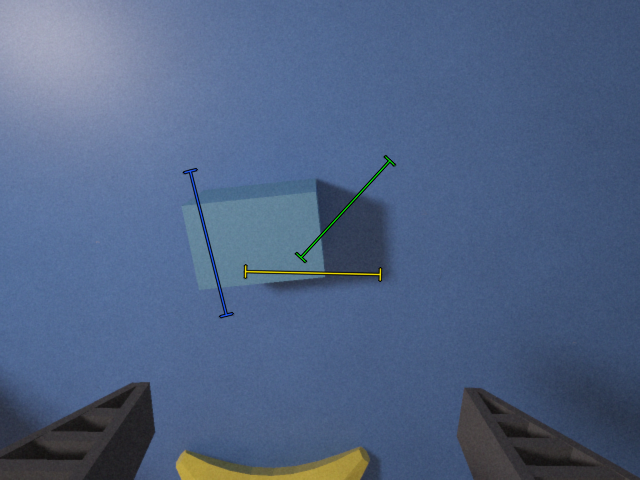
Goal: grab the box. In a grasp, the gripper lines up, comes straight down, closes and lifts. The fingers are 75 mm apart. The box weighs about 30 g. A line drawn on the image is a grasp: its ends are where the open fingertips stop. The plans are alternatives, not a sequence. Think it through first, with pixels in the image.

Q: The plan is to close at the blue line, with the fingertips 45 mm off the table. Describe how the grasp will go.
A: Open fingertips: (190, 171) and (226, 315)
Way in: clear.
Between the pads: nothing. They close 3 mm short of it.
Answer: The fingers miss it, and close on air.

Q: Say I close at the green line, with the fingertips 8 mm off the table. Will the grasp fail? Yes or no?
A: Open fingertips: (300, 257) and (389, 160)
Way in: a finger hits the box at (284, 274).
Answer: Yes
